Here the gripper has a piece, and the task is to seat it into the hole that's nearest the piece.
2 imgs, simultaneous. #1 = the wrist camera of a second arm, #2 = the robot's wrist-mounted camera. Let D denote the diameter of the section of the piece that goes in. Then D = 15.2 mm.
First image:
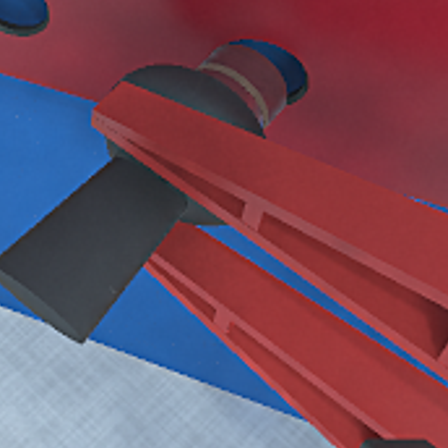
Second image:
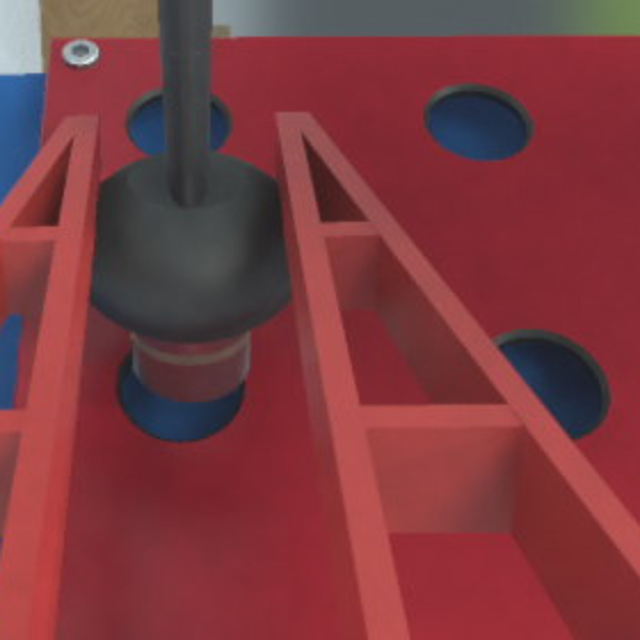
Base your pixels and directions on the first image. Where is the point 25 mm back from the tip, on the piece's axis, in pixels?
(161, 170)

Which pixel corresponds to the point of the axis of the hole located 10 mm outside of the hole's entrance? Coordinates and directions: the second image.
(180, 340)

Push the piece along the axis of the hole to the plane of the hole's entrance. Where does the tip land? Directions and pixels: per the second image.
(191, 376)

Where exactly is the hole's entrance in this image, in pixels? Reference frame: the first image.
(258, 74)

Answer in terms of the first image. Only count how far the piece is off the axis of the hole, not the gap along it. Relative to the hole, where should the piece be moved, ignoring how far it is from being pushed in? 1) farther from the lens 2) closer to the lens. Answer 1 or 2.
1

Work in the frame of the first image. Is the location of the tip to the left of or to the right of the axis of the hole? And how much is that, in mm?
left, 1 mm

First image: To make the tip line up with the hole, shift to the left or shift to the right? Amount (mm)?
right, 1 mm

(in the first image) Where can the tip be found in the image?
(249, 77)

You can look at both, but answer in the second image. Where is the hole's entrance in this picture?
(180, 383)

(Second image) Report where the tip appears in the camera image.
(191, 366)

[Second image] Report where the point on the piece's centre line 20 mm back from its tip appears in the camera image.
(189, 234)

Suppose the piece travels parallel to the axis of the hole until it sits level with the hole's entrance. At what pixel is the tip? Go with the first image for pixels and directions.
(253, 67)

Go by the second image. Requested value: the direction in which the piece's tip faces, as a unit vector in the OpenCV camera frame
[0.03, 0.91, 0.42]

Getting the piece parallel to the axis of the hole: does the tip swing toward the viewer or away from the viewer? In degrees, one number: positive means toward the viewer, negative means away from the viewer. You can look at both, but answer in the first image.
-2.2

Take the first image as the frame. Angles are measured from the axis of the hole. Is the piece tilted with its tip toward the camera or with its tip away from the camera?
It's tilted 2.2° with its tip toward the camera.

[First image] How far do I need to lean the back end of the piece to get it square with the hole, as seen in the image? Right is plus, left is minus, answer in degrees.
19.2°

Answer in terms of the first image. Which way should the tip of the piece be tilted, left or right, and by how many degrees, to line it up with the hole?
Left, 19.2 degrees

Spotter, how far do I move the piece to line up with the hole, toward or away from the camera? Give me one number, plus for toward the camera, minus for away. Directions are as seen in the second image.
+1 mm
